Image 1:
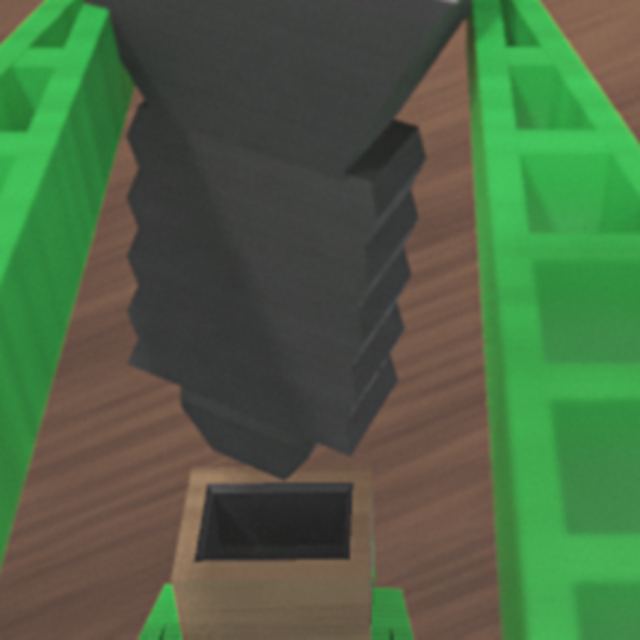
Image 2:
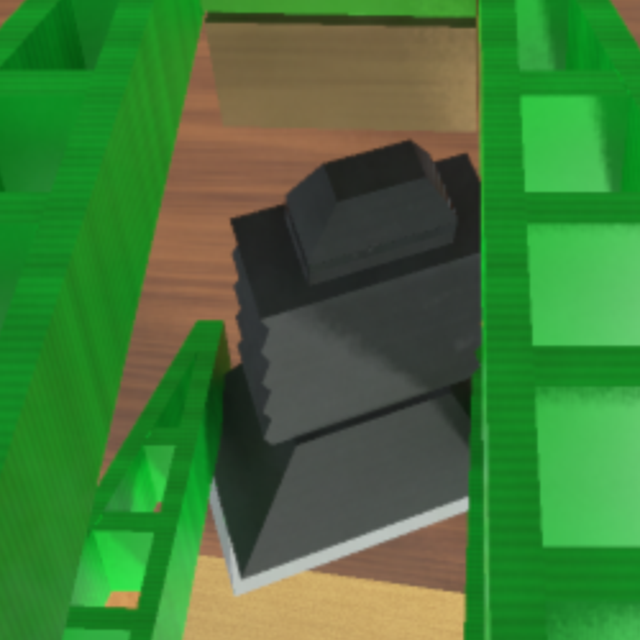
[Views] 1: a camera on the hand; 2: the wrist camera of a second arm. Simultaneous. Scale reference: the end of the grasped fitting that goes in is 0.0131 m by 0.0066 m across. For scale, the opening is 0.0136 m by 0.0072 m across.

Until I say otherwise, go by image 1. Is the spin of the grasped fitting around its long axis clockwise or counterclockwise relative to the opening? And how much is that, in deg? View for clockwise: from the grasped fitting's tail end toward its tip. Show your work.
Across its tip, its midline runs from (223, 436) to (294, 466)
Matched to the opening, that would run from (217, 448) to (299, 453)
So it's rolled about 24° clockwise
Answer: 24 degrees clockwise
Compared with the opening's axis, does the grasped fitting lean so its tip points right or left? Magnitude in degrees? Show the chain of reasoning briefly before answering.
Tip at (258, 451)
30 mm back along its center line: (275, 185)
If it were straight, that would be at (232, 208)
The difference has a component of 45.2 px right
At about 12.46 px/mm, that's 45.2 / 12.46 = 3.6 mm
Its tail end leans asin(3.6 / 30) = 7° that way, so its tip points left
Answer: 7 degrees left
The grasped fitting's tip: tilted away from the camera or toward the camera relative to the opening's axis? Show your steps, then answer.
Tip at (258, 451)
30 mm back along its center line: (275, 185)
If it were straight, that would be at (232, 208)
The difference has a component of 21.0 px away from the camera
At about 8.13 px/mm, that's 21.0 / 8.13 = 2.6 mm
Its tail end leans asin(2.6 / 30) = 5° that way, so its tip points toward the camera
Answer: toward
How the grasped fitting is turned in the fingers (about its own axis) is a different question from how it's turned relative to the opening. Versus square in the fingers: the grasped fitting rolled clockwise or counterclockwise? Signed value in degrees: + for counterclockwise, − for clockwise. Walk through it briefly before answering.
Across its tip, its midline runs from (223, 436) to (294, 466)
Square in the fingers, that would run from (217, 448) to (299, 453)
So it's rolled about 23° clockwise
Answer: -23
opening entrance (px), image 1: (276, 520)
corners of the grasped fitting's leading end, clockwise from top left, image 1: (234, 422), (304, 451), (284, 481), (212, 450)
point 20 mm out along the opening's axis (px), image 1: (262, 383)
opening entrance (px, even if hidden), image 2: (356, 69)
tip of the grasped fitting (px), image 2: (374, 170)
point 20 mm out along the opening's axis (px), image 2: (369, 229)
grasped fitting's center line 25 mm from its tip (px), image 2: (362, 314)
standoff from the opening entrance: 11.4 mm
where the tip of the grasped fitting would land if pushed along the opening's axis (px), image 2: (367, 74)
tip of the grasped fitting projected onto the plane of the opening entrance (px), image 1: (266, 525)
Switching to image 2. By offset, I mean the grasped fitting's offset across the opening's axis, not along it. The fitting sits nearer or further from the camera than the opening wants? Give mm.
Nearer, 0.6 mm.
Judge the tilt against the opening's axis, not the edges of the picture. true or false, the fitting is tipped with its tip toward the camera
true
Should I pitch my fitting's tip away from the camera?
Yes.
